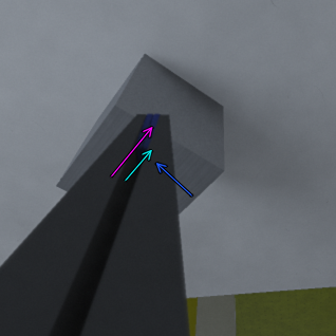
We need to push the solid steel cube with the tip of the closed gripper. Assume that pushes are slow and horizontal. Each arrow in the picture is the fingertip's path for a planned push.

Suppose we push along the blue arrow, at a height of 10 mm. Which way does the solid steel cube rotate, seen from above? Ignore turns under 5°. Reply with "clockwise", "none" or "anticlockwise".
clockwise
